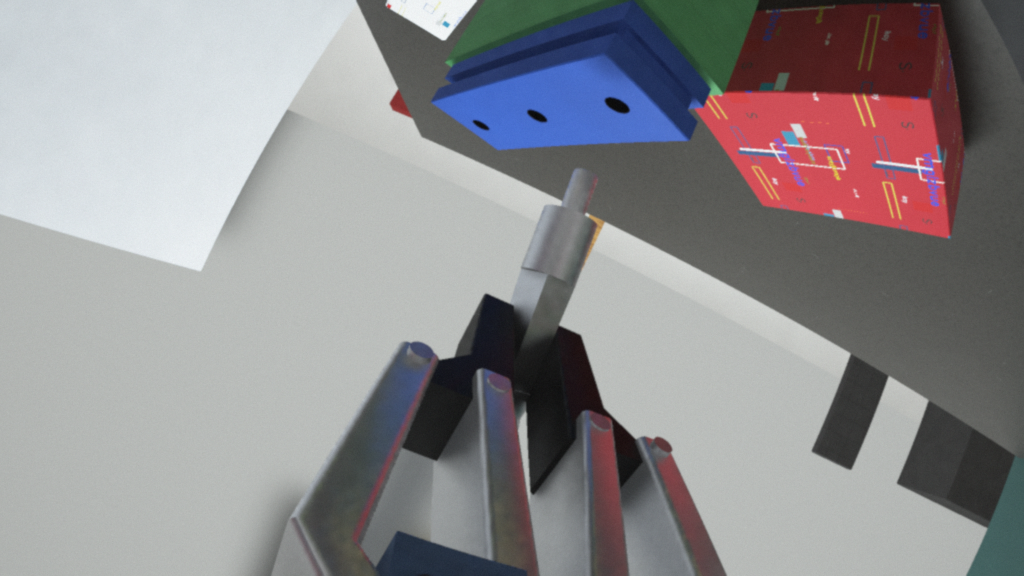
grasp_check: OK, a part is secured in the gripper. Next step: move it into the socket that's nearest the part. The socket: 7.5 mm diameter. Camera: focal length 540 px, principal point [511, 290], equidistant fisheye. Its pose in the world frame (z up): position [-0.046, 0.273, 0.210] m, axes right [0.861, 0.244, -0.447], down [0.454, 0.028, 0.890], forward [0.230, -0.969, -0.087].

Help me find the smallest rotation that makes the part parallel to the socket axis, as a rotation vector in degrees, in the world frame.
[0, -6, 0]

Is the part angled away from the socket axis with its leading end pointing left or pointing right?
Left

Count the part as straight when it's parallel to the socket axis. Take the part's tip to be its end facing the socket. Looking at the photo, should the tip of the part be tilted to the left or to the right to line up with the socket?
To the right.

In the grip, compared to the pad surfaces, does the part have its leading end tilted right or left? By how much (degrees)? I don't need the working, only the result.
2° left

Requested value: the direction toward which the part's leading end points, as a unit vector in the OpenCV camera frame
[0.36, -0.93, 0.07]

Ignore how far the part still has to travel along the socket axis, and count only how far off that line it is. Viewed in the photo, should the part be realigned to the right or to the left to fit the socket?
Left

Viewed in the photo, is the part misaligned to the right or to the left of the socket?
Right

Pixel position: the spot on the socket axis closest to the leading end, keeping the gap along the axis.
[582, 176]

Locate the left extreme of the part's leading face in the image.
[574, 169]

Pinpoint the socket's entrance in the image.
[617, 105]

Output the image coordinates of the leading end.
[586, 173]

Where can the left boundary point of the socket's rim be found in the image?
[605, 99]

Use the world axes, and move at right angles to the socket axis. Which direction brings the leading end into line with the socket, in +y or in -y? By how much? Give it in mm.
3.2 mm -y

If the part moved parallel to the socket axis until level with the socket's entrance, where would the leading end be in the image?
[621, 102]

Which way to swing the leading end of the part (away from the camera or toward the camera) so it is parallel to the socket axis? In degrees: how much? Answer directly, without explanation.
1° away

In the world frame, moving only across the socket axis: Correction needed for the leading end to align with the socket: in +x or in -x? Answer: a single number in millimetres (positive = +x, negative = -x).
+0.1

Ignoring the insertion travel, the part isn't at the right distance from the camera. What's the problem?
It's too close to the camera.

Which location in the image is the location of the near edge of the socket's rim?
[619, 100]

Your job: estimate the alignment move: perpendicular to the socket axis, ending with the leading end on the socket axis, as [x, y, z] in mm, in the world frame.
[0.1, -3.2, 0.0]
